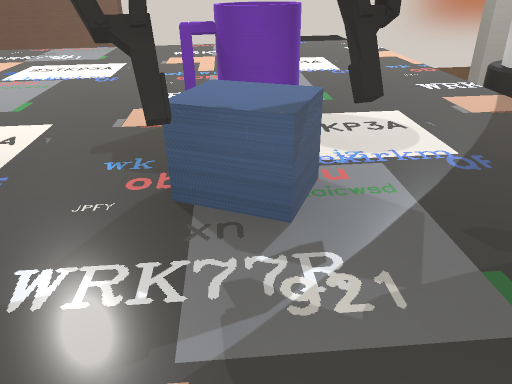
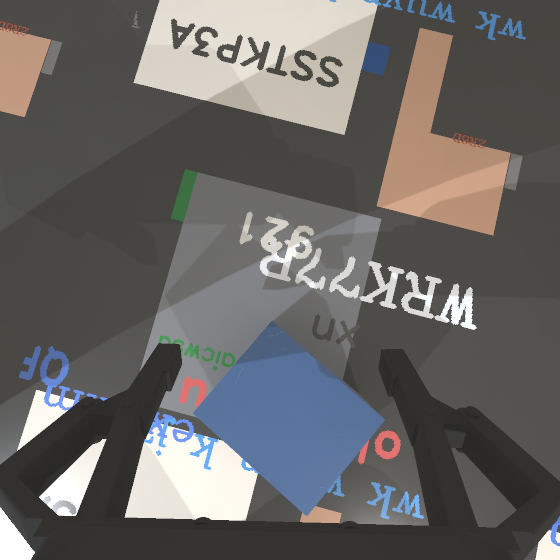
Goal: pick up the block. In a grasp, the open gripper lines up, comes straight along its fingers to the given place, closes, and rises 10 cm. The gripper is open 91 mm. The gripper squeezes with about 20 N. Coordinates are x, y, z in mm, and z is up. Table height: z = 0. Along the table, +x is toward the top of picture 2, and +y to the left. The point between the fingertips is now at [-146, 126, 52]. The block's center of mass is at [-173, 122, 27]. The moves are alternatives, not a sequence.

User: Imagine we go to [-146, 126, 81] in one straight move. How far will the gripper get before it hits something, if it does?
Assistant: All the way

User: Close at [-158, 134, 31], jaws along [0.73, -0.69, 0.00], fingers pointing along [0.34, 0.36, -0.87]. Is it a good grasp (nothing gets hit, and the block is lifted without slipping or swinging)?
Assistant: Yes

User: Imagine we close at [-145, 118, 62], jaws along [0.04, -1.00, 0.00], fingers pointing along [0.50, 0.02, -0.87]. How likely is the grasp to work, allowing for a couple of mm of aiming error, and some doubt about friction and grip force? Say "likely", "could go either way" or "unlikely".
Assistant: unlikely

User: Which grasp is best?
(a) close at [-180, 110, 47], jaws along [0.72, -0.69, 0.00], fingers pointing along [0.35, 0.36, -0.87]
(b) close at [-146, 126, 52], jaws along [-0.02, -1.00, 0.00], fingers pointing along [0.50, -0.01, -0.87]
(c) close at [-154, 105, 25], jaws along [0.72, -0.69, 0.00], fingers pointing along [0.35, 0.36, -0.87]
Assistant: (a)

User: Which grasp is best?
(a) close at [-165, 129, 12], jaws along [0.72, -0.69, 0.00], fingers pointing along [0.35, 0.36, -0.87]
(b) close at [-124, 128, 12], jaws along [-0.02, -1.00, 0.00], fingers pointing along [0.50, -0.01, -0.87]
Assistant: (a)

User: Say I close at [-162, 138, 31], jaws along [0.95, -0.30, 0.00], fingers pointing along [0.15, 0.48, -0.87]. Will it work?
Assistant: Yes.

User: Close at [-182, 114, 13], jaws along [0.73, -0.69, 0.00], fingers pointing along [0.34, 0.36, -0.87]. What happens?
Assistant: It's held firmly, and lifts cleanly.
